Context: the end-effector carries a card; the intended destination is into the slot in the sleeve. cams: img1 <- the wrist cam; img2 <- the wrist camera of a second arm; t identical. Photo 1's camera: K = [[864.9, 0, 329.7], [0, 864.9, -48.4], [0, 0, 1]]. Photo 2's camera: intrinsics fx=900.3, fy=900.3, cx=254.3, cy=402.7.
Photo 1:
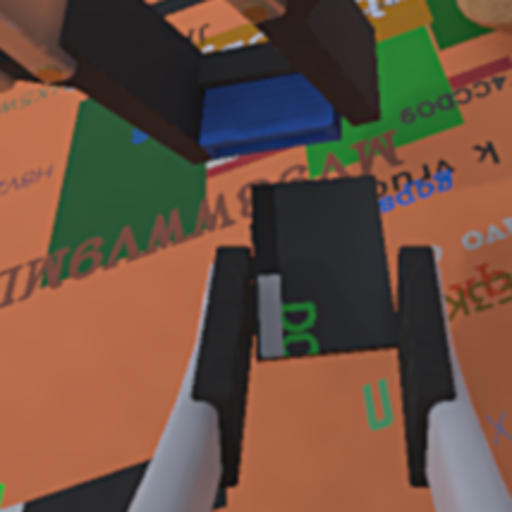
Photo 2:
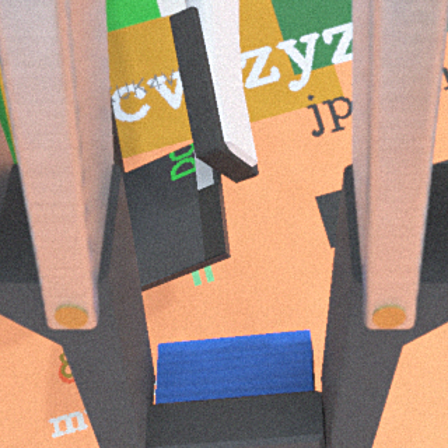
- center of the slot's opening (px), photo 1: (270, 143)
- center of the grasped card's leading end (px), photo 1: (313, 181)
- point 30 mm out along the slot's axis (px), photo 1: (263, 284)
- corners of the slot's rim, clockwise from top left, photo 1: (212, 148), (325, 130), (329, 137), (218, 155)
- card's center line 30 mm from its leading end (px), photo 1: (327, 341)
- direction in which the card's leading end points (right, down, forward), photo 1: [-0.09, -0.71, 0.70]
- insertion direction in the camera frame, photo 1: [0.00, -0.73, 0.69]
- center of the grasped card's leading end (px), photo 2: (174, 276)
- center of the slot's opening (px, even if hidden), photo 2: (236, 345)
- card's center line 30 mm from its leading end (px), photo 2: (165, 165)
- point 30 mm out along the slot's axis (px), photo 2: (235, 224)
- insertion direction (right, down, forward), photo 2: [0.01, 0.87, -0.49]
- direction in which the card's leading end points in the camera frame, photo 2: [0.10, 0.86, -0.50]
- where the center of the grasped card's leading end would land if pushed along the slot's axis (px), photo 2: (171, 334)
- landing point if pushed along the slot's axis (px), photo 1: (314, 120)
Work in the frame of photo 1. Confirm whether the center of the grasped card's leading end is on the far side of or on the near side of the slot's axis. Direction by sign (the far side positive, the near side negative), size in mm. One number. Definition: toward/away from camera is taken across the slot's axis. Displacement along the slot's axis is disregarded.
-9.2
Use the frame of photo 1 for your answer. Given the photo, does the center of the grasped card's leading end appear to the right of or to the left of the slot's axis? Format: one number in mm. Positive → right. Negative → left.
8.8
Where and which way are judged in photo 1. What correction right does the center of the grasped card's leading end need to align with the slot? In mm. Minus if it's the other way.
-8.8
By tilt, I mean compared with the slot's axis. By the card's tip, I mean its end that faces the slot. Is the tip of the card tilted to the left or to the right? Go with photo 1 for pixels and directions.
The tip is tilted to the left.
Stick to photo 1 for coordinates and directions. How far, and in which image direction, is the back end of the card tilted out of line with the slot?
5° to the right
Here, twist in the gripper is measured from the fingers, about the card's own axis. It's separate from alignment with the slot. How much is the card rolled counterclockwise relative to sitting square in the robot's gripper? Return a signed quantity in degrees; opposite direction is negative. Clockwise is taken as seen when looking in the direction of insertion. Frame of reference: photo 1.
0
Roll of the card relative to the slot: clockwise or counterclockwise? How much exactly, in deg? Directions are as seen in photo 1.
clockwise, 17 degrees
